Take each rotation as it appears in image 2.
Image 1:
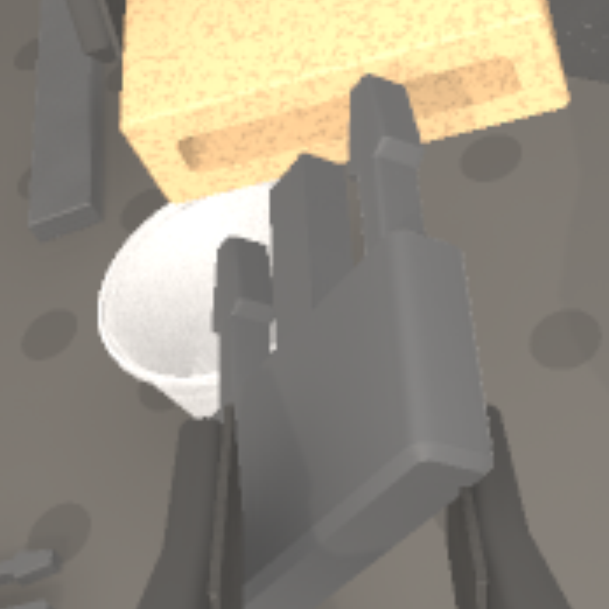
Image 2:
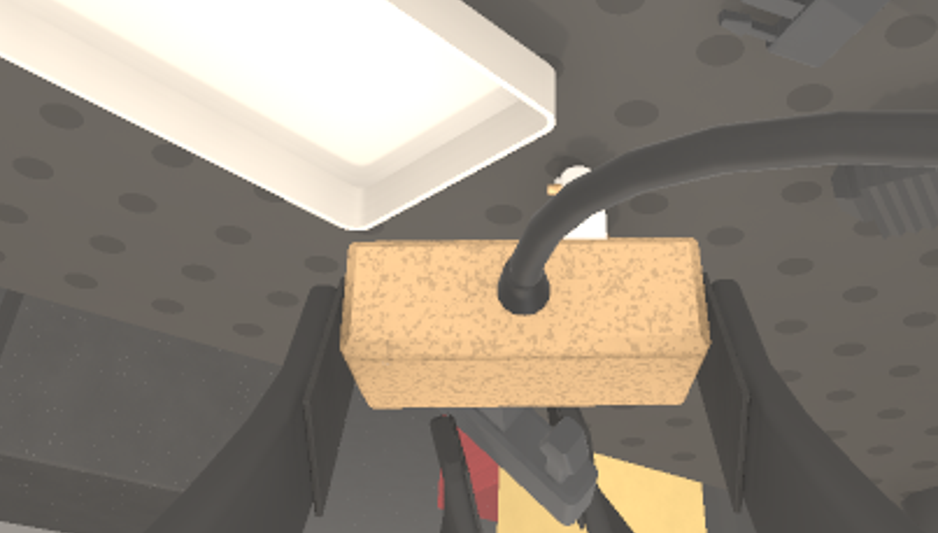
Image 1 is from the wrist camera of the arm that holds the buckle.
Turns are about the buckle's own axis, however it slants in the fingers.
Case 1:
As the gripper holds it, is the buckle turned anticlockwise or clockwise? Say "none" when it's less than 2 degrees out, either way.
anticlockwise

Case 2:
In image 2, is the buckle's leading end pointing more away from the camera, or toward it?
toward

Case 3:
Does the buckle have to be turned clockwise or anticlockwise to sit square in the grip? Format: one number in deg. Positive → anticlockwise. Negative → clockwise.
-32
